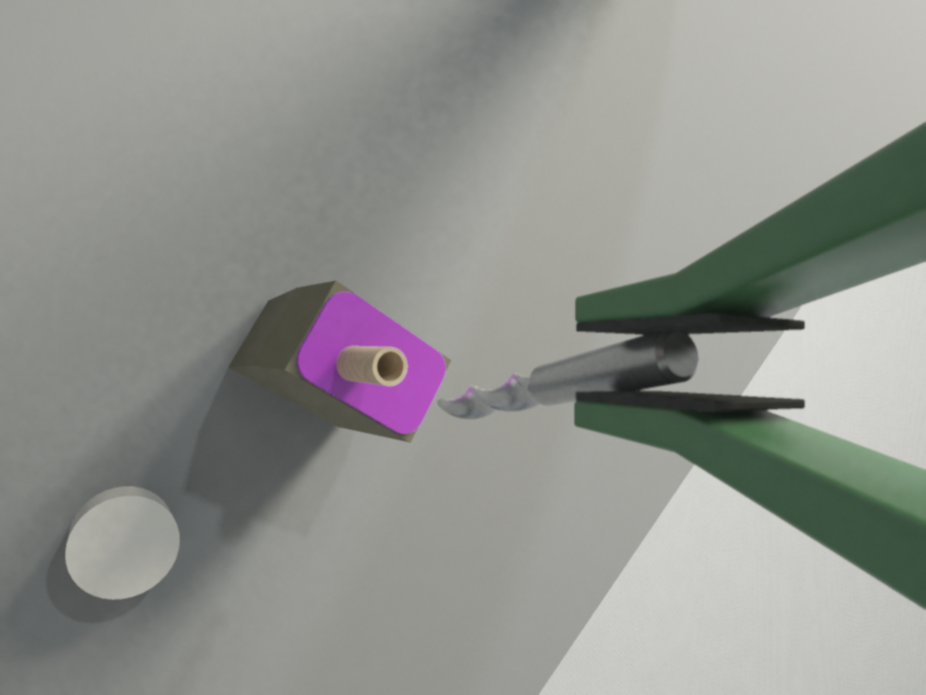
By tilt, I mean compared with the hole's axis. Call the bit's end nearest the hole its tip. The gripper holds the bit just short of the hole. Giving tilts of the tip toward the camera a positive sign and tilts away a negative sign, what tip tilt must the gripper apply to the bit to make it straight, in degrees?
+10°

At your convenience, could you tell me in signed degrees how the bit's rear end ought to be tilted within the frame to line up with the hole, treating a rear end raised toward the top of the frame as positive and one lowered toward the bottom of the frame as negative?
-10°

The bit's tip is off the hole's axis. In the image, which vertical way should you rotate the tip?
Up

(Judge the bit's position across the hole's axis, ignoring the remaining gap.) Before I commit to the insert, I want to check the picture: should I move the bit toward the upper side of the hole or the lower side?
Move it toward the upper side in the picture.

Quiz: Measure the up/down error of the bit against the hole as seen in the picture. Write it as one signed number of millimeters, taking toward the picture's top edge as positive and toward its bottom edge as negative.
-11 mm

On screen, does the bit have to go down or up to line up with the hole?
Up
